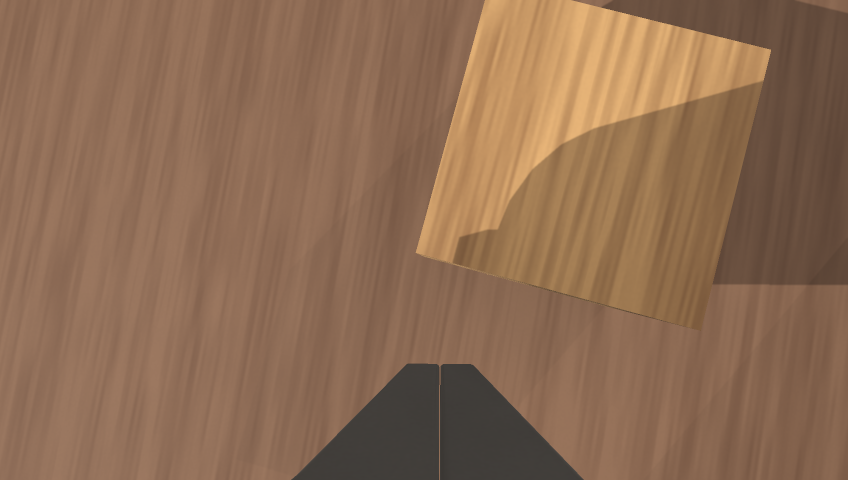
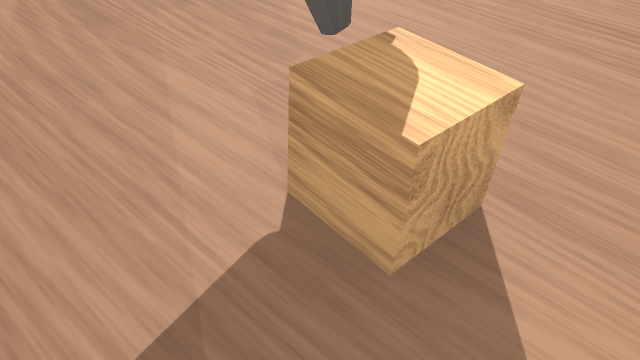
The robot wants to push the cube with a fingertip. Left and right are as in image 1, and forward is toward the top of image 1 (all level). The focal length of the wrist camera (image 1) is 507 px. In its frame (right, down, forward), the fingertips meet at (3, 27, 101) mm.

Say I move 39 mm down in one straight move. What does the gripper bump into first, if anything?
Nothing

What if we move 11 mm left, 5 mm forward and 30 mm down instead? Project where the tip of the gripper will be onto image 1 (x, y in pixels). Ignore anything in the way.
(396, 331)
